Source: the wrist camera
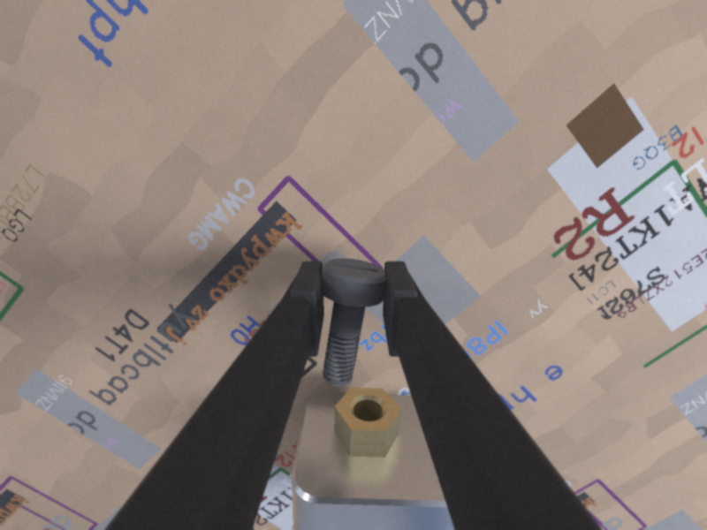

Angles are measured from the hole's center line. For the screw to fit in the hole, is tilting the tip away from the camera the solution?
Yes
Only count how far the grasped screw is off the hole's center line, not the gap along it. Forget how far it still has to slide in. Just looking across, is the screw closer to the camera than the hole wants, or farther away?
closer
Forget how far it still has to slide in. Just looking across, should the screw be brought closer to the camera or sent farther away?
farther away
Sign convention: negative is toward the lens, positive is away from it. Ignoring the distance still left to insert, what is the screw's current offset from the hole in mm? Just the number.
-5.6
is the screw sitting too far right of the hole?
no
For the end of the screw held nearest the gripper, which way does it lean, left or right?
right
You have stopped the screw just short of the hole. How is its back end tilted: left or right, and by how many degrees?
Right, 7°
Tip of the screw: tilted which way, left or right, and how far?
7° to the left
